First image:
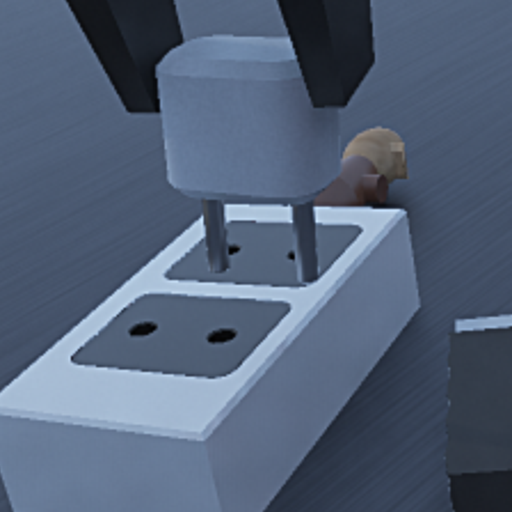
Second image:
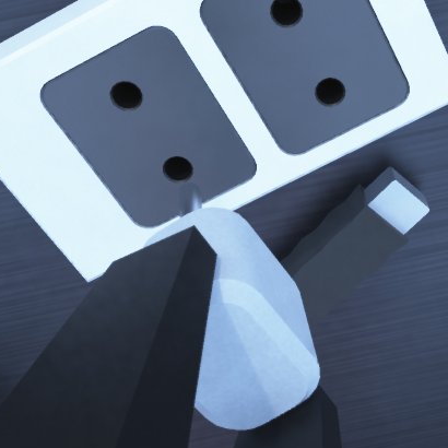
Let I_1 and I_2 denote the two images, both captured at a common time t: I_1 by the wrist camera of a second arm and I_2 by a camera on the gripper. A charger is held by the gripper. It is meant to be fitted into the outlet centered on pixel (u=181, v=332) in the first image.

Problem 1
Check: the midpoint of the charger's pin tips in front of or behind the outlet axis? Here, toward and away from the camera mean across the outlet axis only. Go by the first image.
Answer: in front

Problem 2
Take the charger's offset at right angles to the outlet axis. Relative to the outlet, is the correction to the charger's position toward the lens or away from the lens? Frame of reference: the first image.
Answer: Away from the lens

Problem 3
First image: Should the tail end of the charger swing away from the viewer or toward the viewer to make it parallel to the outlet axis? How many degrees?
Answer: 1° toward

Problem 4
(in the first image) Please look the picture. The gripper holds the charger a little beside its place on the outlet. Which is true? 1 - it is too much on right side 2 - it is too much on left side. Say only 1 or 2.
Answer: 1

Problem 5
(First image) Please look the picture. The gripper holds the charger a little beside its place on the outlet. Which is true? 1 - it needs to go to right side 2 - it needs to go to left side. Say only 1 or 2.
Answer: 2

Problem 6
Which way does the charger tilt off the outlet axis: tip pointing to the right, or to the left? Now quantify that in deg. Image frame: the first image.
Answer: 6° left

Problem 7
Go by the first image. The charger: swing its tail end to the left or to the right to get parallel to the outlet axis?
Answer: left

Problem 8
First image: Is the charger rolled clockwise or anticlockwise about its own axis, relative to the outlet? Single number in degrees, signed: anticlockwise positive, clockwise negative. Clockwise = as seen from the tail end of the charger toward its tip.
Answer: 3
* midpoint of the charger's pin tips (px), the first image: [262, 275]
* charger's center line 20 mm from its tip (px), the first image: [254, 176]
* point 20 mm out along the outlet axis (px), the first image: [160, 243]
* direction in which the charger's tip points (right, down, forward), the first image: [0.07, 0.89, 0.44]
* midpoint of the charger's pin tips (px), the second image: [216, 223]
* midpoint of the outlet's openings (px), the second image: [152, 134]
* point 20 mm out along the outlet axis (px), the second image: [139, 176]
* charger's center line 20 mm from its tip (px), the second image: [223, 280]
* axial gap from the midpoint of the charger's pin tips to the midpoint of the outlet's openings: 12.0 mm
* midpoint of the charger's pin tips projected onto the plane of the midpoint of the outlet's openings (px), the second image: [218, 196]
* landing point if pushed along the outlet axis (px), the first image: [273, 328]
